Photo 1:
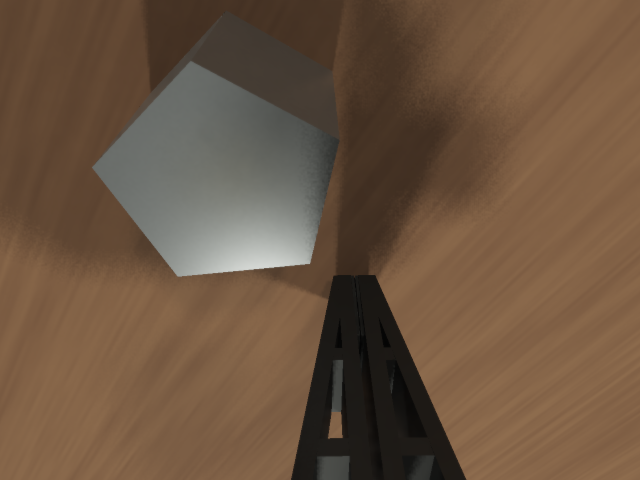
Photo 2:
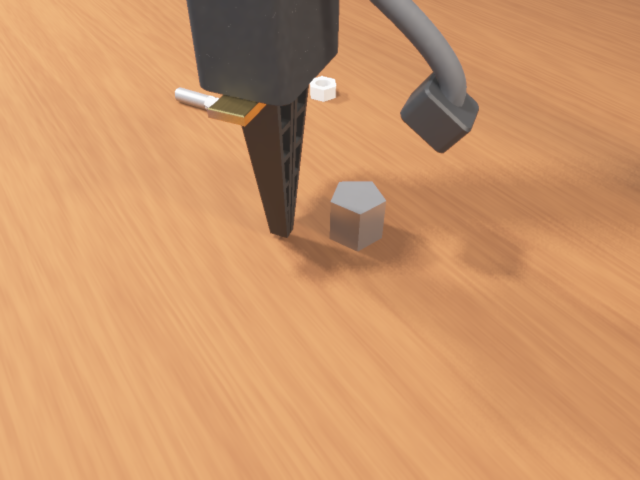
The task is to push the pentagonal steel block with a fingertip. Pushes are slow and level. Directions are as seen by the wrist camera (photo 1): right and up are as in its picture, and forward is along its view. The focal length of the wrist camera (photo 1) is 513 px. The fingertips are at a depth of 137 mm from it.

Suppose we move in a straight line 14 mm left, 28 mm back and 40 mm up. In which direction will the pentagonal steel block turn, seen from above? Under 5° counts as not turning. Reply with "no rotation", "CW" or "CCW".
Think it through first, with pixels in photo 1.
The push goes from (353, 295) to (298, 123).
In photo 1, it goes mostly up.
The center of mass is at (236, 144). Projected to the push's height, it's at (243, 119).
The push's line passes right of the center of mass.
Pushing up, right of the center of mass, turns it counterclockwise.
Answer: CCW

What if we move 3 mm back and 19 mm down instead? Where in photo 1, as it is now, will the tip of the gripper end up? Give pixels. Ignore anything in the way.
(354, 371)

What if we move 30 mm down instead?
(353, 406)

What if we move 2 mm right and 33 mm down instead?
(362, 420)

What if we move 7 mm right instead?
(379, 295)

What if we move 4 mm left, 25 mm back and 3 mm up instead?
(344, 294)
